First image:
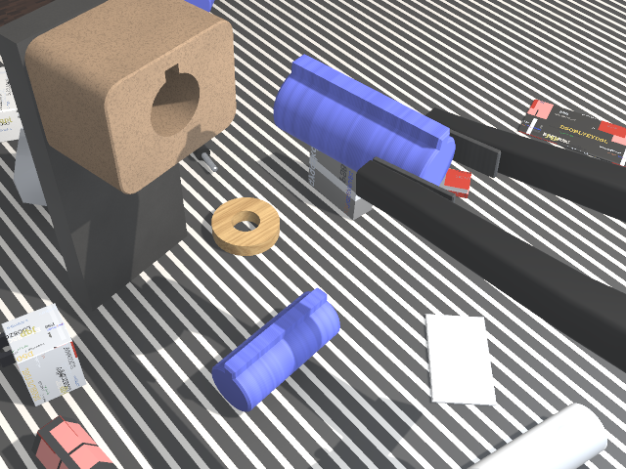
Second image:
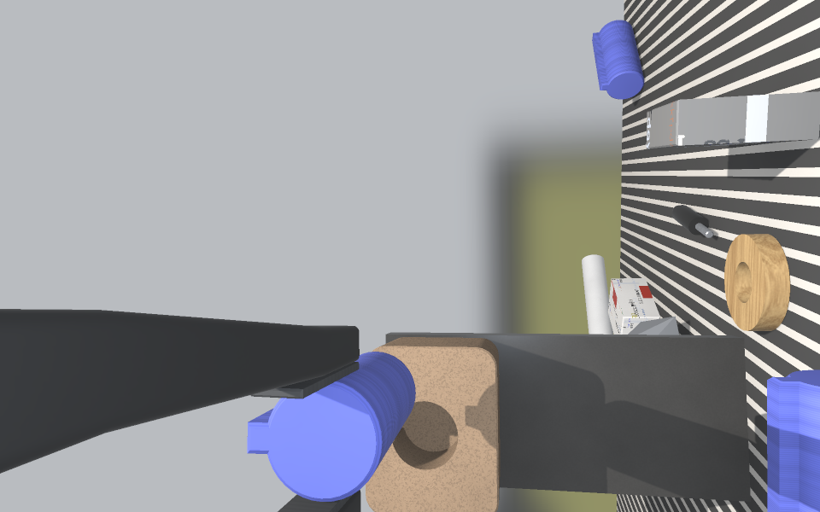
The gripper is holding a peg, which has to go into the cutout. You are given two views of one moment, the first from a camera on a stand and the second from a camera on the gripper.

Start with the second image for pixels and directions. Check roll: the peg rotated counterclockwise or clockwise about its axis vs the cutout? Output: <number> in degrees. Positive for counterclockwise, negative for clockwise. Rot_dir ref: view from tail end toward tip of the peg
0
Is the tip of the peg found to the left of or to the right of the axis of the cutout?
Left
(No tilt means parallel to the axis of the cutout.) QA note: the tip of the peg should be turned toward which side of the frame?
Right
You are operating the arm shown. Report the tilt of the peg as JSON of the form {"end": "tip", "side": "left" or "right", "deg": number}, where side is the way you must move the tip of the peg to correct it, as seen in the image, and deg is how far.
{"end": "tip", "side": "right", "deg": 2}
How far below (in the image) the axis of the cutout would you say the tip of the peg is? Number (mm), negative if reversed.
-26
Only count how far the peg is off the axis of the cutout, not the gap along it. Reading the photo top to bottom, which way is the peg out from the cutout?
Toward the top
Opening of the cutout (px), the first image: (175, 105)
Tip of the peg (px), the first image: (293, 95)
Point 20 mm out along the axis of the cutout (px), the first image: (210, 124)
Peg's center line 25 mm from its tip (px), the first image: (342, 122)
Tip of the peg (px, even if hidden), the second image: (376, 391)
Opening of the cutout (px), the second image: (424, 435)
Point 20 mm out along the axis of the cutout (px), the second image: (417, 448)
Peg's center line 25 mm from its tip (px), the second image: (361, 405)
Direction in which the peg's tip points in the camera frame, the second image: [0.13, 0.07, 0.99]
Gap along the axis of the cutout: 43 mm
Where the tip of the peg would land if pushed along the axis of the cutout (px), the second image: (399, 373)
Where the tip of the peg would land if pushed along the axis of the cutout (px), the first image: (216, 56)
